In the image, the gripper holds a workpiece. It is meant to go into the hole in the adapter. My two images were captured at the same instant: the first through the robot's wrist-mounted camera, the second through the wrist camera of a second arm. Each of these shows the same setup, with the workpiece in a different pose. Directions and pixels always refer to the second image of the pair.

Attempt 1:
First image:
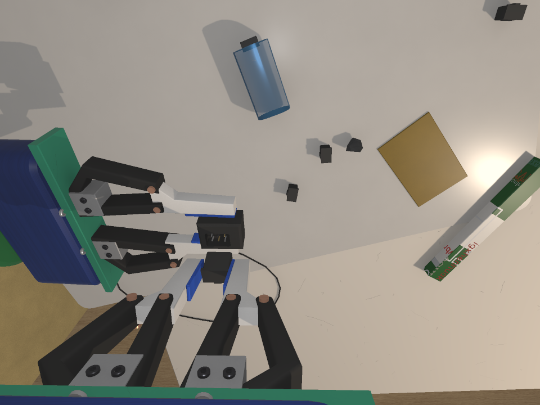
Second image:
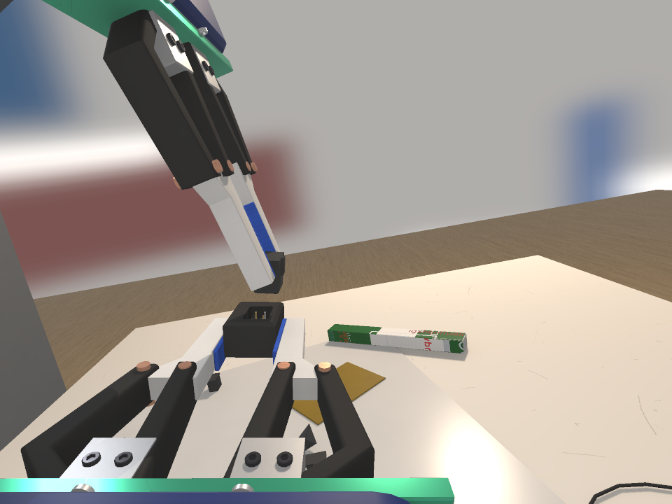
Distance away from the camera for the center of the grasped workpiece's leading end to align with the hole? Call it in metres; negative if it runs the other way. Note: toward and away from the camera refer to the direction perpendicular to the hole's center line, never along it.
-0.0019

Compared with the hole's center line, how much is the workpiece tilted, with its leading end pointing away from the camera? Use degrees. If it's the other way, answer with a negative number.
1

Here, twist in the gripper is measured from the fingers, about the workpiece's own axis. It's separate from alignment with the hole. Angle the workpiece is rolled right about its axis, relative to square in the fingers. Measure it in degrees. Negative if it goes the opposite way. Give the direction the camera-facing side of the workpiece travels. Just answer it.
0

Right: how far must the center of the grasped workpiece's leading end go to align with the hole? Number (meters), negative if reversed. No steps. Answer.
-0.0051

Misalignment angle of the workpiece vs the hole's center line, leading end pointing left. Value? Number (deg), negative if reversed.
2
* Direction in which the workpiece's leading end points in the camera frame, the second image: [-0.05, 0.97, 0.24]

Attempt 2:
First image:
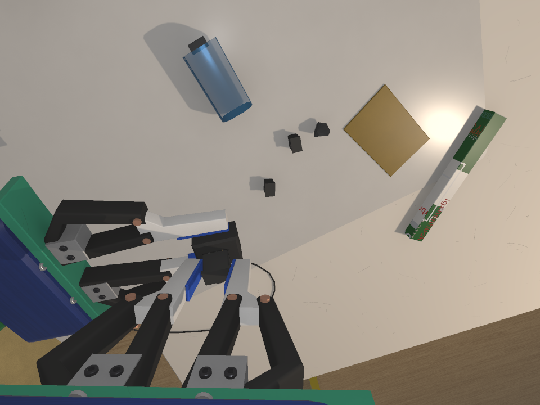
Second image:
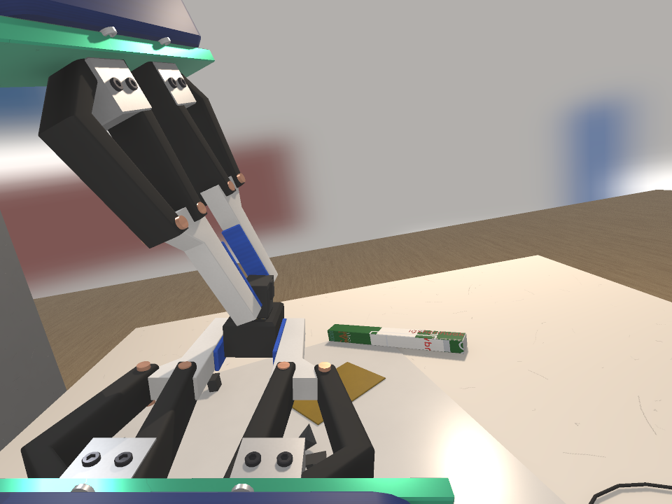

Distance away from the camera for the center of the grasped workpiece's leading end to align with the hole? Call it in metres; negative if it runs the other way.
0.0001

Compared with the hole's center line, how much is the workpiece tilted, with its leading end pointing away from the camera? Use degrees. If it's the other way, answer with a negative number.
0

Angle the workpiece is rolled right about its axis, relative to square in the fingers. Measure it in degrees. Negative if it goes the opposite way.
5

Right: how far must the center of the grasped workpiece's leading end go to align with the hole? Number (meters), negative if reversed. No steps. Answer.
-0.0001

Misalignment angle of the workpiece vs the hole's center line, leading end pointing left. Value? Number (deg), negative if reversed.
0
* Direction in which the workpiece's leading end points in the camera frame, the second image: [-0.02, 0.97, 0.23]

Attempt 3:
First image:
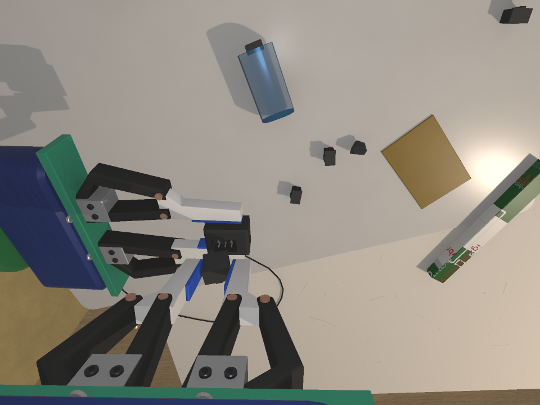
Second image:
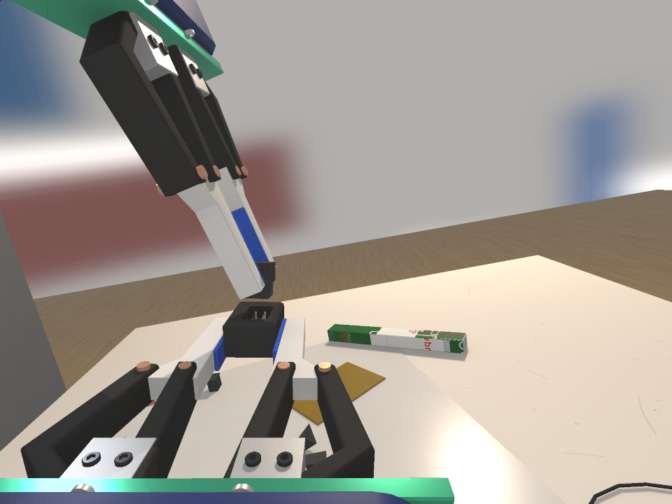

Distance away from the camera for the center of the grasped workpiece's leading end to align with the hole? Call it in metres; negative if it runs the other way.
0.0041

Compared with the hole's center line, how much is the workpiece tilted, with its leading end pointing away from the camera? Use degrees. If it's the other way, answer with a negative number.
-12

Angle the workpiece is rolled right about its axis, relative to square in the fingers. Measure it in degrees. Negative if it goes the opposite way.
3

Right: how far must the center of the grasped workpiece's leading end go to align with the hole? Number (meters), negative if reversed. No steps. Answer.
-0.0005

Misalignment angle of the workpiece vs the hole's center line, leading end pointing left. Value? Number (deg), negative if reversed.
3
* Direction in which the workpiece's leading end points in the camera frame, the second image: [-0.01, 1.00, 0.02]
